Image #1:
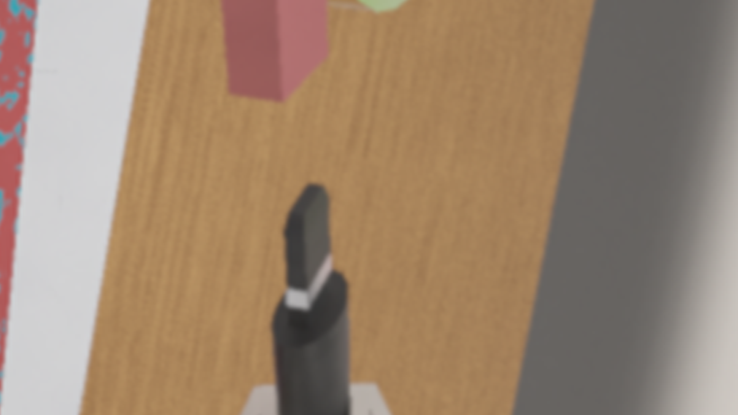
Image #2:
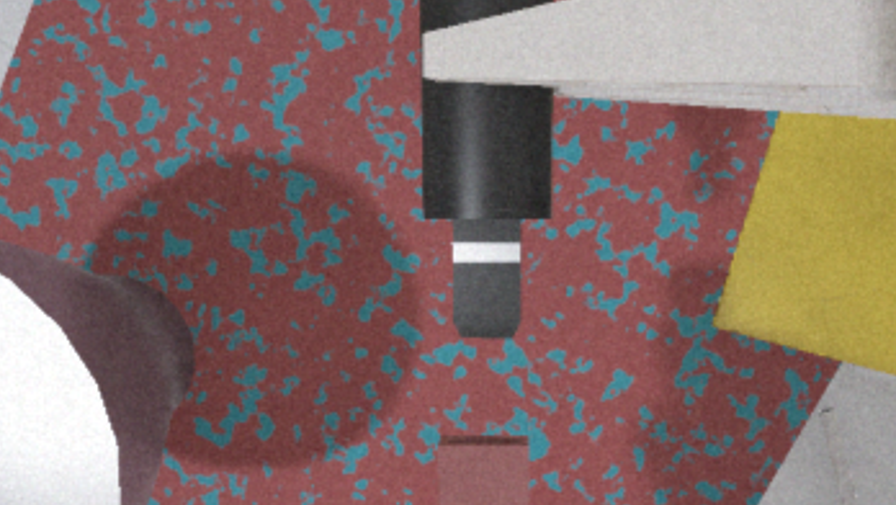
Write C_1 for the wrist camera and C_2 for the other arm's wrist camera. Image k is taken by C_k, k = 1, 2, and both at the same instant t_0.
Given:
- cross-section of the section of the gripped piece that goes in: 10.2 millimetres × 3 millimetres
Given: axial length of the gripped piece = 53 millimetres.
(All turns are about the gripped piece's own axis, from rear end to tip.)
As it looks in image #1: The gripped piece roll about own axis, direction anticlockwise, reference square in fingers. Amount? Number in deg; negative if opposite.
-19

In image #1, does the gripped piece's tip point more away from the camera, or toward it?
toward

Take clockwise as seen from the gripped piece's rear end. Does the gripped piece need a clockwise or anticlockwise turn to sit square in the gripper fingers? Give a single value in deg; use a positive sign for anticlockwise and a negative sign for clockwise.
-19
